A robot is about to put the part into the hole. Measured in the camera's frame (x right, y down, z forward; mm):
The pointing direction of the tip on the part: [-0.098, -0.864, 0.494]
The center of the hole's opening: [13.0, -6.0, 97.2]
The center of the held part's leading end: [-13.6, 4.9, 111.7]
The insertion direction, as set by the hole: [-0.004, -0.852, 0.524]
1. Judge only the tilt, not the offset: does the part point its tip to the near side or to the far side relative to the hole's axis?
near side

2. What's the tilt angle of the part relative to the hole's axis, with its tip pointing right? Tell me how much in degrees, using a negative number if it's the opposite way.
-5

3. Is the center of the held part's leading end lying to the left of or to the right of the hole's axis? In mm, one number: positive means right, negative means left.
-26.6

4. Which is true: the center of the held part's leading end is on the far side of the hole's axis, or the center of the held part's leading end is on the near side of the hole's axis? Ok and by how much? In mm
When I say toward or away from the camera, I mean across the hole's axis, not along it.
18.1 mm to the far side
